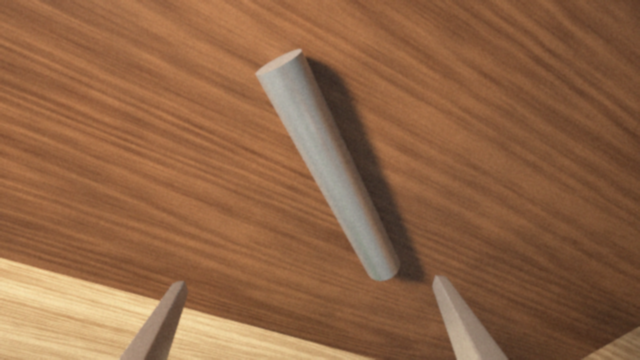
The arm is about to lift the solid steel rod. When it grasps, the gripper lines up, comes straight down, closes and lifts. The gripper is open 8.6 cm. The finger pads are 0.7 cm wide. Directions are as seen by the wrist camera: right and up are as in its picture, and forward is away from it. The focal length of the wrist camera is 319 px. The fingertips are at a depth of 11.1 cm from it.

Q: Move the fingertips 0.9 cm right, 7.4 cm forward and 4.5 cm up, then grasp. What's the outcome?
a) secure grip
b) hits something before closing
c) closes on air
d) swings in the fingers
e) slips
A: e

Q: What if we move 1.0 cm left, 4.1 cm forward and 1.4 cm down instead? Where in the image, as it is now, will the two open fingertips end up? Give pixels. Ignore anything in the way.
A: [201, 286] and [381, 282]

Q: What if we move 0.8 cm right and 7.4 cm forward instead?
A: [253, 243] and [402, 240]
